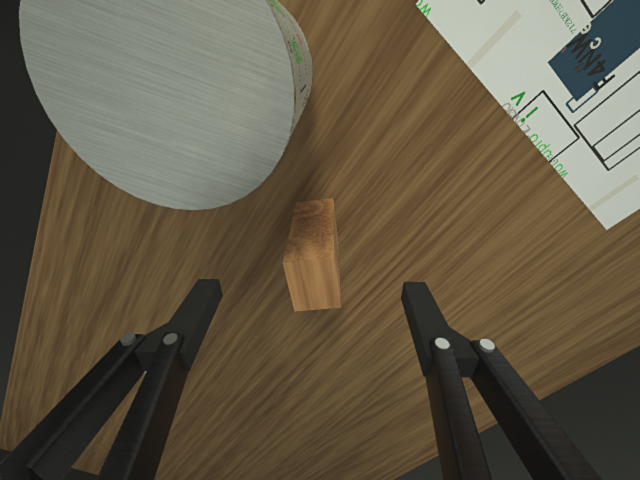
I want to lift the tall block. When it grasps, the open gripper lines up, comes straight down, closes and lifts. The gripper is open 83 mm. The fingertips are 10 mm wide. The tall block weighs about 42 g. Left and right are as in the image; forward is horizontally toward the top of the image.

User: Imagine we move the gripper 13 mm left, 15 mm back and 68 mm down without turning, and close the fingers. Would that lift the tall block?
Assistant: Yes

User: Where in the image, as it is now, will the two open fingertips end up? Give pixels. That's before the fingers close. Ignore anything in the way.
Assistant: (235, 239) and (358, 240)

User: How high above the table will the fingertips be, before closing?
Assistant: 28 mm
